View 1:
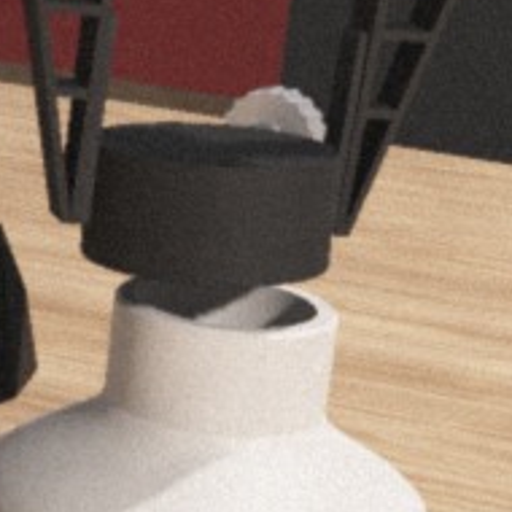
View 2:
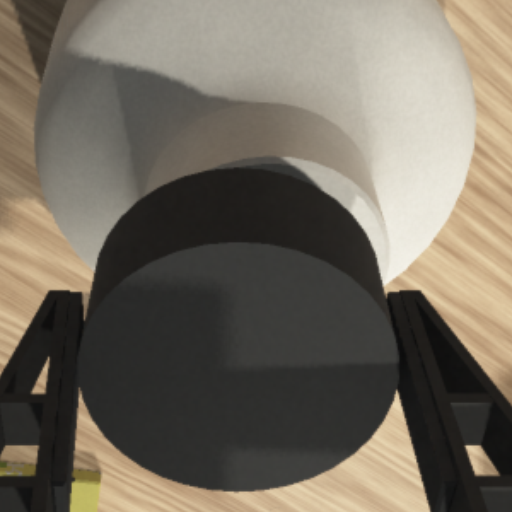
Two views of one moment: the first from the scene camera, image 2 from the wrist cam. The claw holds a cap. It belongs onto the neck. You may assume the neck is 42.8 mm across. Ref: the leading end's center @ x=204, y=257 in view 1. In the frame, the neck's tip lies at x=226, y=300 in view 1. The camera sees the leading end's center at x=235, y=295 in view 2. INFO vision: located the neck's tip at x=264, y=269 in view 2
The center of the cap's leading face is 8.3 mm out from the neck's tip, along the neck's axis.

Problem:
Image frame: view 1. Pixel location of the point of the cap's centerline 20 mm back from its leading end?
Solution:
x=211, y=153
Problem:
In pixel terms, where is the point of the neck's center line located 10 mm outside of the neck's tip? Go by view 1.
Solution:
x=232, y=249
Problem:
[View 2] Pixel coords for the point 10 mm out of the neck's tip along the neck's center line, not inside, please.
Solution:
x=268, y=304
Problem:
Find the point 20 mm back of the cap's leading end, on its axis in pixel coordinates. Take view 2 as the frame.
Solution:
x=236, y=371
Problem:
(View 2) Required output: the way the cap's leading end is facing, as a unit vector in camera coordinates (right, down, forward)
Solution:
[0.06, -0.59, 0.81]
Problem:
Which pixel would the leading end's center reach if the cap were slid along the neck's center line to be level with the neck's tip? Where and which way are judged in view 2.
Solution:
x=233, y=266
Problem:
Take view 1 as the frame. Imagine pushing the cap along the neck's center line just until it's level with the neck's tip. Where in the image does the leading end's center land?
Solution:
x=199, y=299
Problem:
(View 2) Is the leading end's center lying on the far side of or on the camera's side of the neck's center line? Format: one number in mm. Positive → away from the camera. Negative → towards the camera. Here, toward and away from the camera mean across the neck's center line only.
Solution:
-1.2
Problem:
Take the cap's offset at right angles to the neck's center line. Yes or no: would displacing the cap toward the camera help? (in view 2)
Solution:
No
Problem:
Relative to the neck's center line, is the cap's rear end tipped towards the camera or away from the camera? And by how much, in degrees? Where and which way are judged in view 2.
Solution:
towards, 3 deg
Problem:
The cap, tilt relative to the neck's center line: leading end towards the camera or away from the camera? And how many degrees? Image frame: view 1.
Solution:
towards, 1 deg
